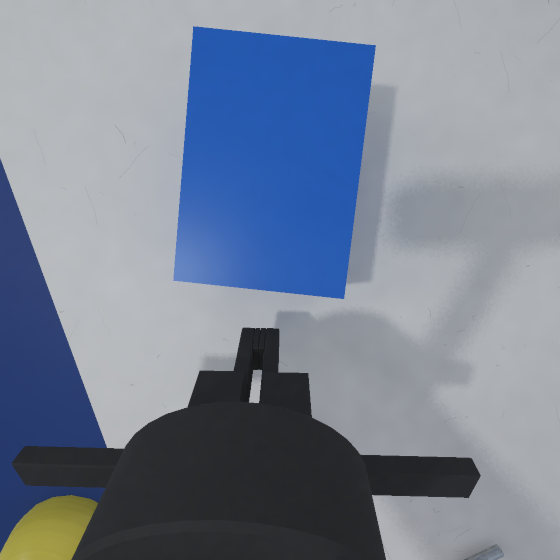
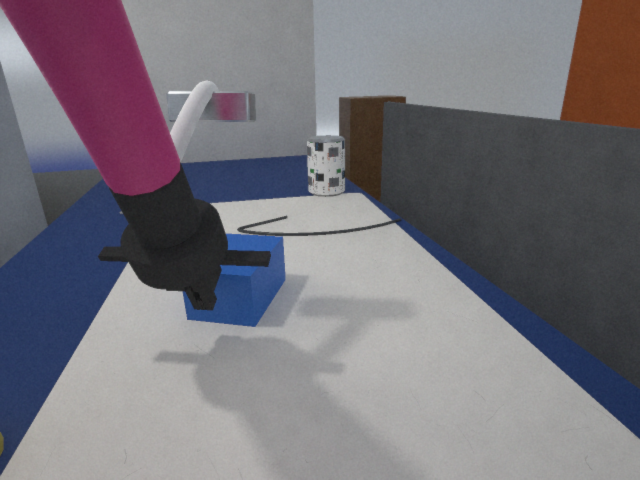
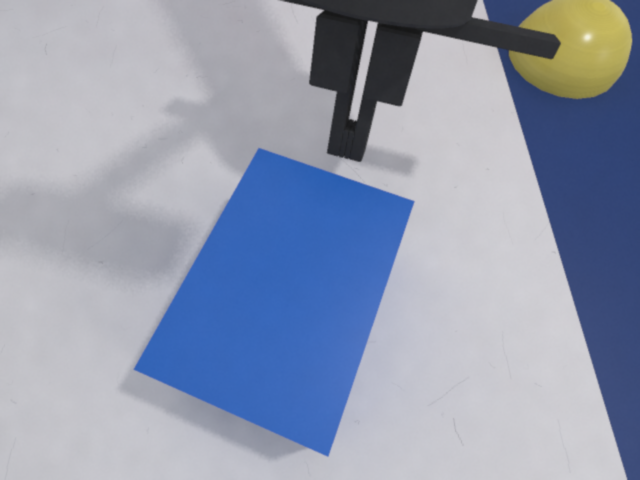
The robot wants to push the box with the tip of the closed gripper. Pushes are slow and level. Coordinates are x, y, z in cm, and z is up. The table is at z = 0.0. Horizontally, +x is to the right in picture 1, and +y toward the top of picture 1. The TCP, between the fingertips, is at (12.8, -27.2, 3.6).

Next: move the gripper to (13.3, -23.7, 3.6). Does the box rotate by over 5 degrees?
No
